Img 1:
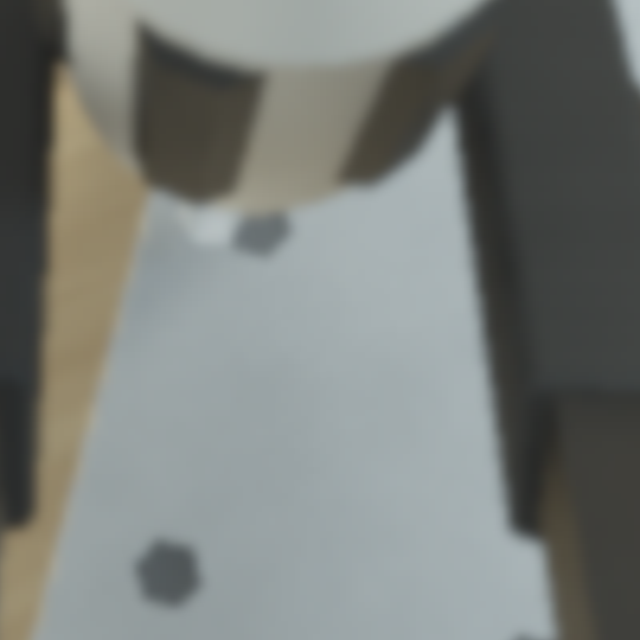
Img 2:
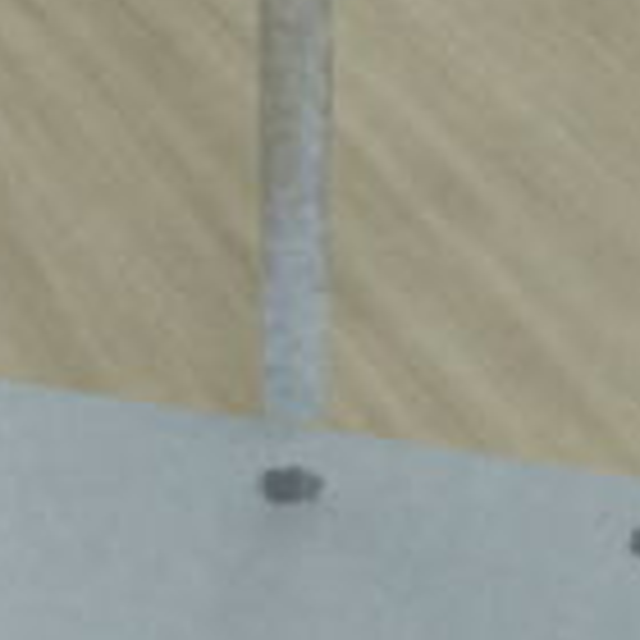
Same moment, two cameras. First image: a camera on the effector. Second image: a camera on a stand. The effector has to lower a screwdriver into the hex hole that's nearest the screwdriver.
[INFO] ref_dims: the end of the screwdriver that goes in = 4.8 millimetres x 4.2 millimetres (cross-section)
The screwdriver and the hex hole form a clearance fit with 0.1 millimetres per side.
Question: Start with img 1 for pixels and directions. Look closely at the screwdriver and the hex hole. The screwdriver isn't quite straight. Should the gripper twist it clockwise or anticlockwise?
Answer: clockwise

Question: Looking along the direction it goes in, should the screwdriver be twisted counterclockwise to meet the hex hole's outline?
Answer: No.

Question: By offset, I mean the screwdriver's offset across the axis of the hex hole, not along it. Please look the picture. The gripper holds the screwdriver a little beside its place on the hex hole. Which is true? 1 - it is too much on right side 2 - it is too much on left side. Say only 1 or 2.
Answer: 2

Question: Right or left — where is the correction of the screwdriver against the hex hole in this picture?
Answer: Right

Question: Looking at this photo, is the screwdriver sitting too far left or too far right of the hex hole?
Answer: It's sitting too far left.
